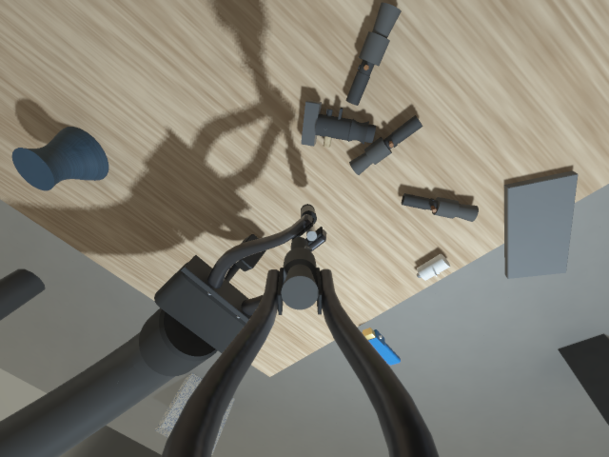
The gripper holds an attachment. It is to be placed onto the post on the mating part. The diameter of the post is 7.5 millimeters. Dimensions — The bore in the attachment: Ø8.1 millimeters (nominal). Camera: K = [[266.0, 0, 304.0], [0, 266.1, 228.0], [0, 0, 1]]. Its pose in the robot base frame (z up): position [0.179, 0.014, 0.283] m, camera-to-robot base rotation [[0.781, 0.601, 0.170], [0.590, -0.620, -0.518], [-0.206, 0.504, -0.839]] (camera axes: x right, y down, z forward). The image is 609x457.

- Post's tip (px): x=311, y=236
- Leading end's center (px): x=299, y=245
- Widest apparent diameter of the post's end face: 10 px
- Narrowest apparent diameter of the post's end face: 10 px
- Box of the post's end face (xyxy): [306, 231, 316, 240]
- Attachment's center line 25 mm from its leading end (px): x=299, y=257
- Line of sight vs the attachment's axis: 18 deg
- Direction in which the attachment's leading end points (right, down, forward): [-0.02, -0.25, 0.97]
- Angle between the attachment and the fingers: 13 deg
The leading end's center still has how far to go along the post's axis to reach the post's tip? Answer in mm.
Hard to tell at this size: probably 0 to 13 mm. A closer look would settle it.
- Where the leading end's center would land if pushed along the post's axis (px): x=299, y=244
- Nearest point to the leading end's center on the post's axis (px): x=311, y=236
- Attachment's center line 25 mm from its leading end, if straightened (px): x=299, y=257
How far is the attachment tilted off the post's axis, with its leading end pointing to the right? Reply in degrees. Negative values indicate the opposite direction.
0
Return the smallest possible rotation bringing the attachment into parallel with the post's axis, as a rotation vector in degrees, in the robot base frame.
[0, 0, 0]
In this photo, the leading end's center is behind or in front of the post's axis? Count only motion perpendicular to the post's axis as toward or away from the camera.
Behind
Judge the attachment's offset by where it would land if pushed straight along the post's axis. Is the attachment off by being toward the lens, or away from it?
Away from the lens, 6.1 mm.
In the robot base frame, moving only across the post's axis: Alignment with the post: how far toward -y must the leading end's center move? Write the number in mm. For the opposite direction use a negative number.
-10.1
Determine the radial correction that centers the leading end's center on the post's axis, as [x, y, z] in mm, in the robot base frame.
[2.7, 10.1, -3.9]
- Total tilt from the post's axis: 0 deg
